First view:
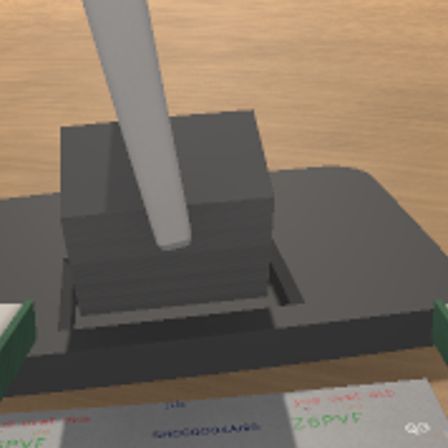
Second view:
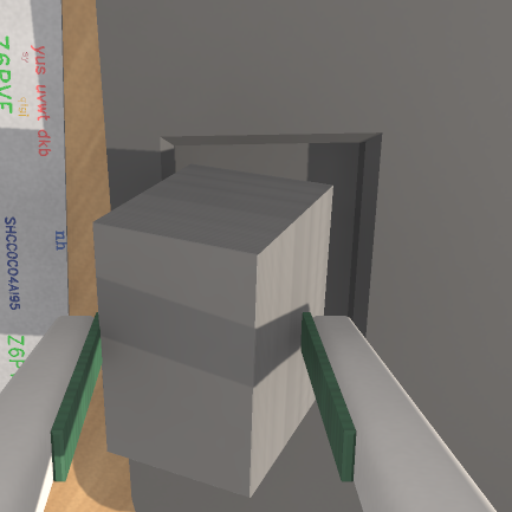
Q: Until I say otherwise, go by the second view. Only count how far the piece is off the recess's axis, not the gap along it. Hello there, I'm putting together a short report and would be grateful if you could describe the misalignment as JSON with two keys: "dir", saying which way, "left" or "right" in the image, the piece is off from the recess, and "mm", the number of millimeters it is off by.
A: {"dir": "left", "mm": 2.1}

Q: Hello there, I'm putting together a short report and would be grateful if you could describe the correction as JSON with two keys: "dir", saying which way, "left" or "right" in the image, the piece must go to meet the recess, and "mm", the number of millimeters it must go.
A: {"dir": "right", "mm": 2.1}

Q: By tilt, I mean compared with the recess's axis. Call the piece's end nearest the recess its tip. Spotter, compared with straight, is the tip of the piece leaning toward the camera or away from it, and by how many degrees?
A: Away from the camera, 5°

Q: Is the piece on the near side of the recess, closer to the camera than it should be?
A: Yes

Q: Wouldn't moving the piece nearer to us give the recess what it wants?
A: No

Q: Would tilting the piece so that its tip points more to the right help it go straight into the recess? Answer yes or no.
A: no

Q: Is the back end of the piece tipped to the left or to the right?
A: left
